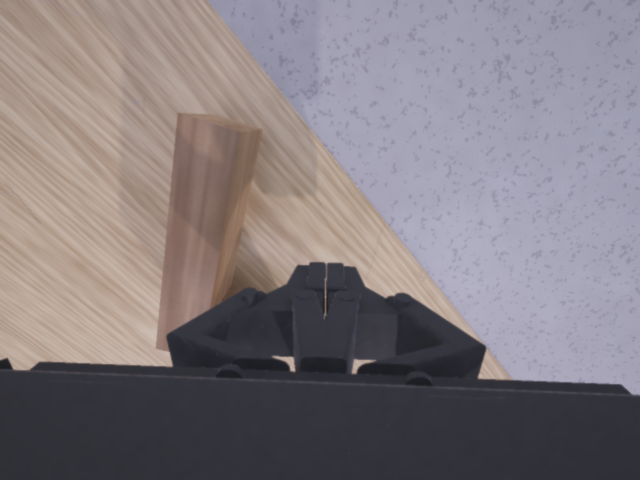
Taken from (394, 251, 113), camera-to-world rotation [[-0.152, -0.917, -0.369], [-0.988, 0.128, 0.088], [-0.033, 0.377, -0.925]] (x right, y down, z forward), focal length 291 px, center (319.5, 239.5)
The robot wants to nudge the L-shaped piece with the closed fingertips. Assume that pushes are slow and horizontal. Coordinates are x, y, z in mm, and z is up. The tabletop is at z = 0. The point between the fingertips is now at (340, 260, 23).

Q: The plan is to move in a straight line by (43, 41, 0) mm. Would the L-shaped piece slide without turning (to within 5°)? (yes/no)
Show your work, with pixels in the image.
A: The push goes from (325, 285) to (177, 181).
In the image, it goes mostly left.
The center of mass is at (217, 262). Projected to the push's height, it's at (209, 273).
The push's line passes above the center of mass.
Pushing left, above the center of mass, turns it counterclockwise.
Answer: no

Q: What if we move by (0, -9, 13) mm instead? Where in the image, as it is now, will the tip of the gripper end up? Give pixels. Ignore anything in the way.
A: (354, 303)

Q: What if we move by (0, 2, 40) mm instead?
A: (316, 376)

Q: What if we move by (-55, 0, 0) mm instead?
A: (344, 395)

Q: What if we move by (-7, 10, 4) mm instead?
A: (300, 309)
